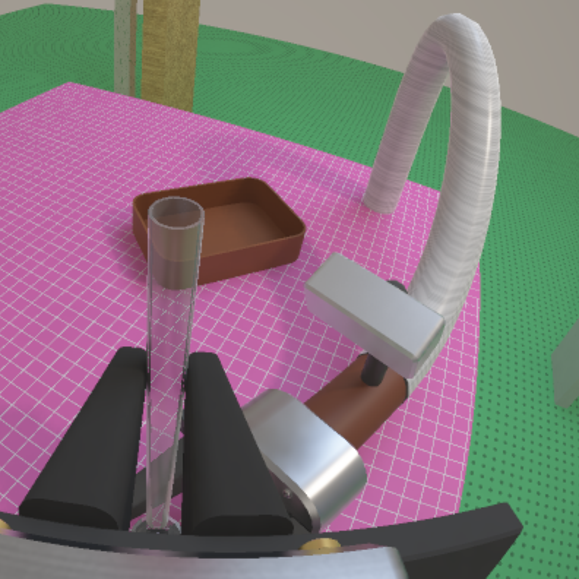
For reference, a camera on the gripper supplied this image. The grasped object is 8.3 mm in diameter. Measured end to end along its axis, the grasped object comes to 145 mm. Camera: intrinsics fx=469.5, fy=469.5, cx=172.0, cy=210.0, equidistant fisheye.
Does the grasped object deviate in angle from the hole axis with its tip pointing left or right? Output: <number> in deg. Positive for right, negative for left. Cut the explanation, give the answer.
0
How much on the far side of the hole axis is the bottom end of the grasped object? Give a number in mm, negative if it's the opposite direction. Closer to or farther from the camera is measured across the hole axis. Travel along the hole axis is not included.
7.5
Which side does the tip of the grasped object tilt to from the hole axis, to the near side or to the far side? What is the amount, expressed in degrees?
0 degrees
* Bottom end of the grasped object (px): (157, 519)
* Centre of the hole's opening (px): (157, 537)
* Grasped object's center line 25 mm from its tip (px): (158, 499)
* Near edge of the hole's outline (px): (155, 558)
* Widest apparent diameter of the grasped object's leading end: 22 px
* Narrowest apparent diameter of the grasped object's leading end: 19 px
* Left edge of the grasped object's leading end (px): (146, 518)
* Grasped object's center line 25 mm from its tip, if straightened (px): (158, 499)
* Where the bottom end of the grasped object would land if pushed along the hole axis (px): (157, 519)
